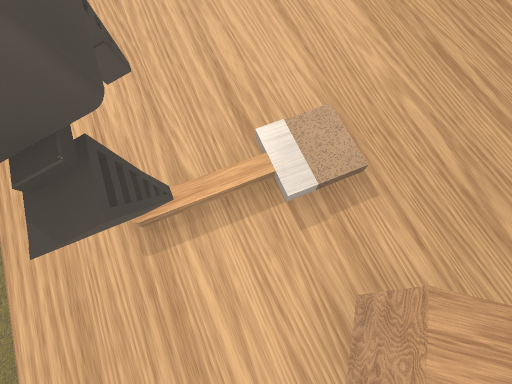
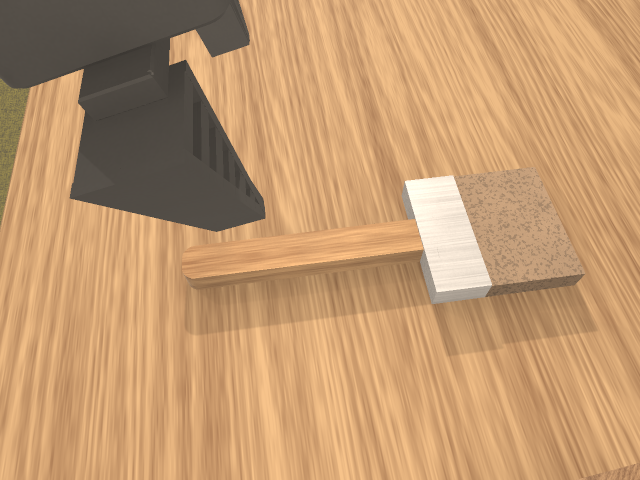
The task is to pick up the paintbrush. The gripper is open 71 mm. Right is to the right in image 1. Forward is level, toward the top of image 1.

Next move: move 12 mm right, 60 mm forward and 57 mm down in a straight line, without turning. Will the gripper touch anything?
No.
